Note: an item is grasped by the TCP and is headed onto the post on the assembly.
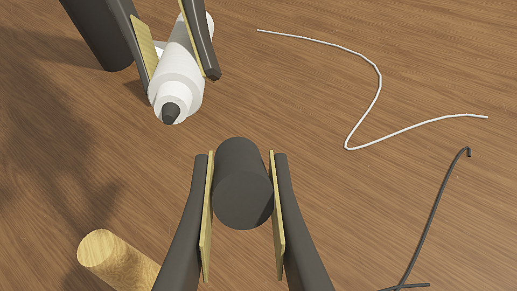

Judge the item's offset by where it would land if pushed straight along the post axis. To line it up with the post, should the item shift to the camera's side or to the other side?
the camera's side

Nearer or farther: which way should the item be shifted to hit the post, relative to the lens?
Nearer

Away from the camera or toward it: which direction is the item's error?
Away from the camera.

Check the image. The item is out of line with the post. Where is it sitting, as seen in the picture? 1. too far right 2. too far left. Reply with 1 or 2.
1

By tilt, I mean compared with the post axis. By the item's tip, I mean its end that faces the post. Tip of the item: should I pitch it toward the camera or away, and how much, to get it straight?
Toward, 21.0°
